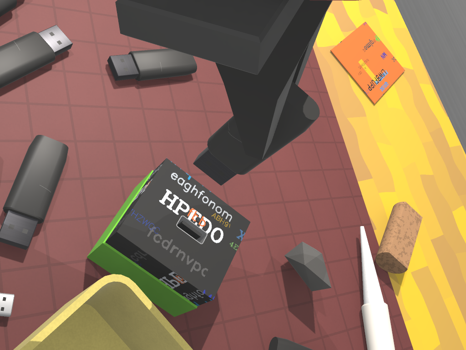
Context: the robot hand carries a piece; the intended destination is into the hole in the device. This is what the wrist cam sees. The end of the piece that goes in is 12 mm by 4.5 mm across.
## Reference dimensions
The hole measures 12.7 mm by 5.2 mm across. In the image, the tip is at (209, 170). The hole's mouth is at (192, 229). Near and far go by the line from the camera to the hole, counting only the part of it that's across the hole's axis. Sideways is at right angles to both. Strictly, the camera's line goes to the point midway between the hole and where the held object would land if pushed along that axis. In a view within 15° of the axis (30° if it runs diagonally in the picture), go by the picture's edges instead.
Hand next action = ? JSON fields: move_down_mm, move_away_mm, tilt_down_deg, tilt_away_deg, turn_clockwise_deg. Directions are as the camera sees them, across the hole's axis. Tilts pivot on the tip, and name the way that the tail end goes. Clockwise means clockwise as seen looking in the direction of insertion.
{"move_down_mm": 13.5, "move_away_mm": 6.1, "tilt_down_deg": 0, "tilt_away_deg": 0, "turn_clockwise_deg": 0}
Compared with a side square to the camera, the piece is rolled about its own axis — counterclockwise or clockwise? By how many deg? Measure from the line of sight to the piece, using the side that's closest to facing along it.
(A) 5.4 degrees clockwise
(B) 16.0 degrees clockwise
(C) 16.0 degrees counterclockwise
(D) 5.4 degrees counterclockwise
C
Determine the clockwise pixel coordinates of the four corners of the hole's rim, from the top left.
(182, 215), (207, 233), (201, 244), (176, 225)
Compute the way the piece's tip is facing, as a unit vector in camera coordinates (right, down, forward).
[-0.51, 0.38, 0.77]
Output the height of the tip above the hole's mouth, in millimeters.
40.2
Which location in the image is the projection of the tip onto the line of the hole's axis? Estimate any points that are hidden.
(245, 194)
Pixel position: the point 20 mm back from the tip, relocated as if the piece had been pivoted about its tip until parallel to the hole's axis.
(241, 144)
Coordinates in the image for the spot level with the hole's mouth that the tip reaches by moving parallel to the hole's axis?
(161, 210)
